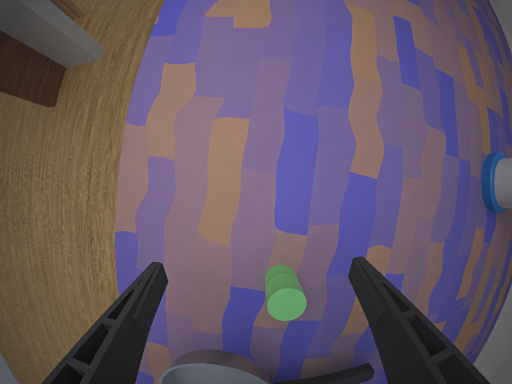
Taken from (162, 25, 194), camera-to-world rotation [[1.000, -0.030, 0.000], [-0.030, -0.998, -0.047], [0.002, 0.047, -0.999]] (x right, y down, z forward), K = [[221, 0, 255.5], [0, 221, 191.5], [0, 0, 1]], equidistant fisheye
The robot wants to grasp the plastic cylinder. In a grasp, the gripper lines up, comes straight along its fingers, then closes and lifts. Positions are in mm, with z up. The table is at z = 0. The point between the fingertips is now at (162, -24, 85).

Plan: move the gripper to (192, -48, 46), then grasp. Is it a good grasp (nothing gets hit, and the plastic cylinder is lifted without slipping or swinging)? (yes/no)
no
